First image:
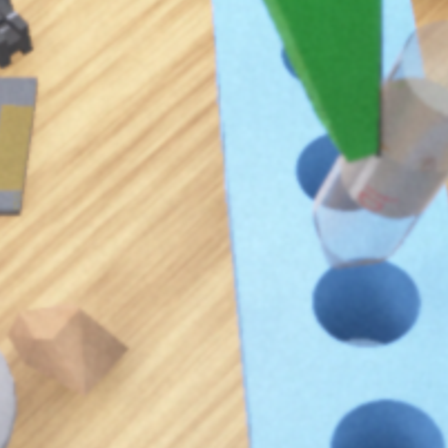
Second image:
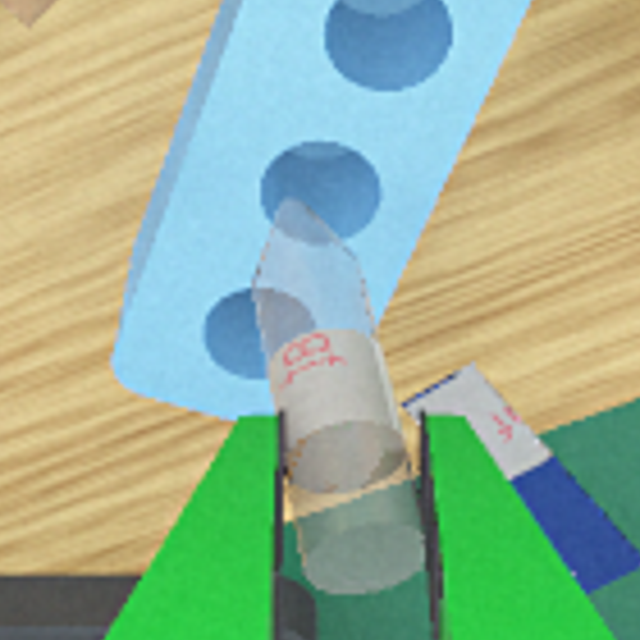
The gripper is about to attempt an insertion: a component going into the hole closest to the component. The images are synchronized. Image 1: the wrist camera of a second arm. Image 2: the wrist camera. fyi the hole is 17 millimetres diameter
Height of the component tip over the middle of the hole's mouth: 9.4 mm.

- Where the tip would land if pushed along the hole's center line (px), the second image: (292, 171)
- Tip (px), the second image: (291, 207)
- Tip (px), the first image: (335, 258)
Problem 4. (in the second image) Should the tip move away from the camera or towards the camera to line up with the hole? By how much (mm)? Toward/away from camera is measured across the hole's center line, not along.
3 mm away
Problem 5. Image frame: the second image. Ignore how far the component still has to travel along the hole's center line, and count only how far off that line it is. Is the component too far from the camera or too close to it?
Too close to the camera, by 3 mm.
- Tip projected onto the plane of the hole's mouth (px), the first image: (334, 293)
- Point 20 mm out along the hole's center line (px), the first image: (371, 224)
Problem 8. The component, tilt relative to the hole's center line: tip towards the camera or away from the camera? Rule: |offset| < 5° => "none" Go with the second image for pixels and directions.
Towards
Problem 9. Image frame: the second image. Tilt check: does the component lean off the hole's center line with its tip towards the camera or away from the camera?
Towards
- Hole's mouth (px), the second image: (320, 193)
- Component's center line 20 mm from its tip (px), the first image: (374, 196)
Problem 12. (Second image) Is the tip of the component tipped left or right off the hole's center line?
Left
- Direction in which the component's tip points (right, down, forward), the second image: [-0.17, -0.70, 0.69]
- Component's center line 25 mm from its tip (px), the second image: (323, 353)
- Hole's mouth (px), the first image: (366, 301)
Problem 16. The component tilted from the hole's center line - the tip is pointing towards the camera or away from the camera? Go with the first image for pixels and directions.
Away
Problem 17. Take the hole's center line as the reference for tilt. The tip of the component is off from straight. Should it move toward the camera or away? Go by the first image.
toward
